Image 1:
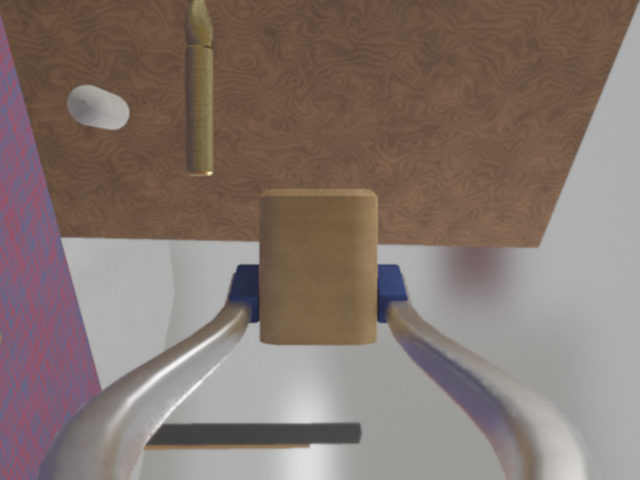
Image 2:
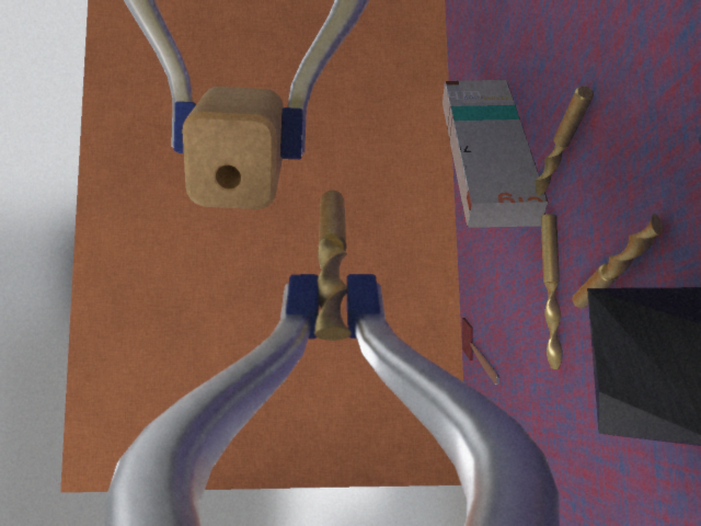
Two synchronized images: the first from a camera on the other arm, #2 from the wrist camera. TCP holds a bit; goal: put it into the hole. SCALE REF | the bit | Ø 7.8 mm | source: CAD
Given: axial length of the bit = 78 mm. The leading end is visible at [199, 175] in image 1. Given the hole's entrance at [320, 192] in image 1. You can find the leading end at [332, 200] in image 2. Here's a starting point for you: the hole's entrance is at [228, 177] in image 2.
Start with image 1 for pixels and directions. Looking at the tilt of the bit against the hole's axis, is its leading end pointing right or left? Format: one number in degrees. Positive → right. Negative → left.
-0.3
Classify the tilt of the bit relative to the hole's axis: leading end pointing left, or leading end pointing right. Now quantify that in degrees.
0.3° left
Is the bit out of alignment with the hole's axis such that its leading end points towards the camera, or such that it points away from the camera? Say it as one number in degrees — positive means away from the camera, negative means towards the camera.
0.5
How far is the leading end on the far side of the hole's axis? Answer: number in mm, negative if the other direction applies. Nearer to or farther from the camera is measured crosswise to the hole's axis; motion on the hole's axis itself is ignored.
7.5
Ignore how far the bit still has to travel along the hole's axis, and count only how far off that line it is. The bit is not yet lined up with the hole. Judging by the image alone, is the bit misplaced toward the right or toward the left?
Toward the left
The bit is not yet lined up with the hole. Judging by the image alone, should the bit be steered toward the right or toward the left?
Toward the right
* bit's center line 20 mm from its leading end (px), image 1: [199, 103]
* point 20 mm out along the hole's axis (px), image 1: [320, 119]
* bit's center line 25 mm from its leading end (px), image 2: [332, 232]
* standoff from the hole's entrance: 5.2 mm
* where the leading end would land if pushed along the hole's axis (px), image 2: [332, 194]
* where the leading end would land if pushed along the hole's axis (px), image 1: [199, 193]
